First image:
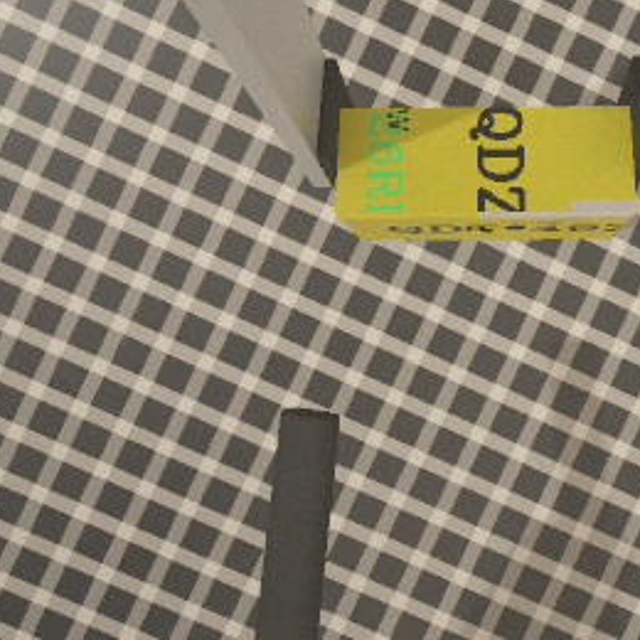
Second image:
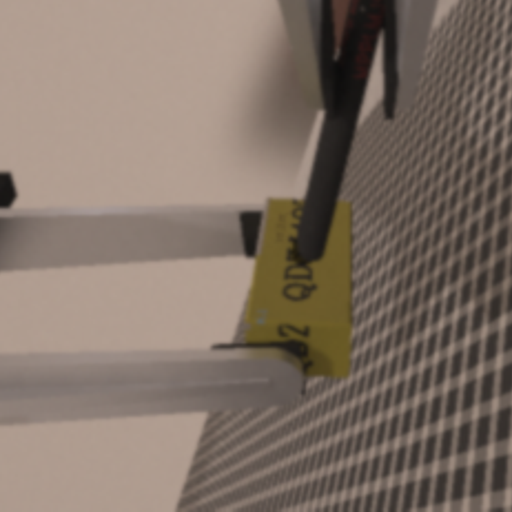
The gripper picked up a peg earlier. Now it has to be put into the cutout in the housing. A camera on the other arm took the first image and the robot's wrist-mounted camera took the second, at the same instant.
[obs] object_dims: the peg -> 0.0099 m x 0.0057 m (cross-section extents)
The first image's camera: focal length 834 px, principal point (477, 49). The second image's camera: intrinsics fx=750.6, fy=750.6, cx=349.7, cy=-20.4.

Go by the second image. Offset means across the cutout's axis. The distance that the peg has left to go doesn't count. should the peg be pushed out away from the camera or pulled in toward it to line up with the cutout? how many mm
pushed out away from the camera, 30 mm

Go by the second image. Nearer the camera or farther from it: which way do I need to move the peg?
Farther from it.

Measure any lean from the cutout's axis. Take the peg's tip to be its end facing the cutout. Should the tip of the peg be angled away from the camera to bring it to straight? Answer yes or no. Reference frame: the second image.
no

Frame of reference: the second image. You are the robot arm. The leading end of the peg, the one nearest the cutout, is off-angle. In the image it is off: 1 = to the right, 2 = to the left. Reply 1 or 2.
2

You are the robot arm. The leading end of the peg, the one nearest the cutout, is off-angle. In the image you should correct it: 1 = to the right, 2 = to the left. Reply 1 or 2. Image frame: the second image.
1

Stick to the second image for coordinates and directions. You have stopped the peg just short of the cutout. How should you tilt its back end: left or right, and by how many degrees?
Left, 8°

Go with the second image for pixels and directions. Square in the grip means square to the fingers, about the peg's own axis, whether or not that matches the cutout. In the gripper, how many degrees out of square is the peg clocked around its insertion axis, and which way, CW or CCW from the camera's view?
11° CCW

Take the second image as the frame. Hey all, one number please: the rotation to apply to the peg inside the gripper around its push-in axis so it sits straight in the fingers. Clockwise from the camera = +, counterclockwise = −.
11°

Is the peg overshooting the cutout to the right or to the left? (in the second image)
right

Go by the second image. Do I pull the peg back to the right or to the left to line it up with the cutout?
left

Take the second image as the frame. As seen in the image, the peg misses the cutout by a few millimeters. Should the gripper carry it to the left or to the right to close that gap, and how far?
To the left, 1 mm

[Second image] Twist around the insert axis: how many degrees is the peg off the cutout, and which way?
12°, counterclockwise
